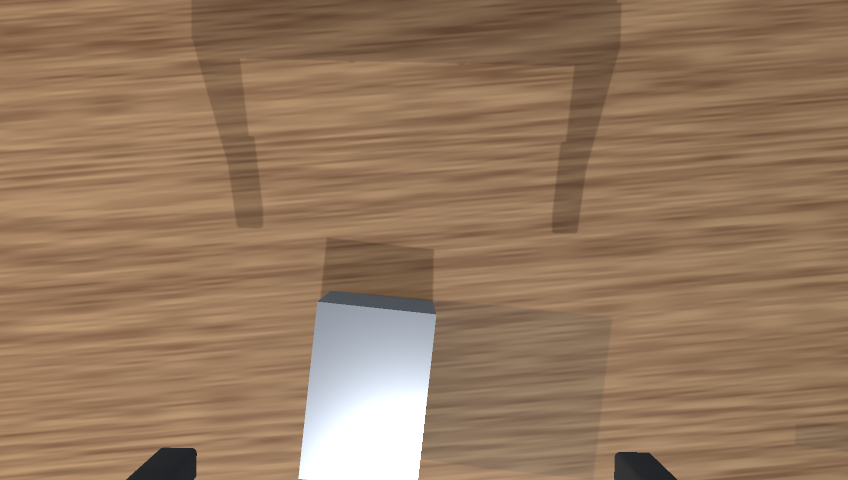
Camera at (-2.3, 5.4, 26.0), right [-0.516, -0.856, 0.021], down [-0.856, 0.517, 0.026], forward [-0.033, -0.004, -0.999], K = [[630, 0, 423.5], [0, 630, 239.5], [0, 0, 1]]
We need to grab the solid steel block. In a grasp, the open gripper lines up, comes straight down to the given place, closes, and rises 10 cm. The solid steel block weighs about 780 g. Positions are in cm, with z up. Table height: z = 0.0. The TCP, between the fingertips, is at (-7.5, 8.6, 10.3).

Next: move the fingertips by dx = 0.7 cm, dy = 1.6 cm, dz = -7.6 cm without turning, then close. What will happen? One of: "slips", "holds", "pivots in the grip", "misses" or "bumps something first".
holds

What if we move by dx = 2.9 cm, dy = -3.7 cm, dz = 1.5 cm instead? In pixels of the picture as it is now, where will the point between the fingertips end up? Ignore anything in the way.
(478, 300)

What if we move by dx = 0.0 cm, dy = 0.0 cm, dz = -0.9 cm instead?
(407, 452)

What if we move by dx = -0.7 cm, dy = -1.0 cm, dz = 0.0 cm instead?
(455, 469)

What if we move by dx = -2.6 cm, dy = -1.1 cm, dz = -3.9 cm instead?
(481, 469)

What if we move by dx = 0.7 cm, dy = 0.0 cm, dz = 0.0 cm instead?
(392, 440)

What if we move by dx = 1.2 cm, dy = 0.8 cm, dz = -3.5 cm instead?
(365, 399)
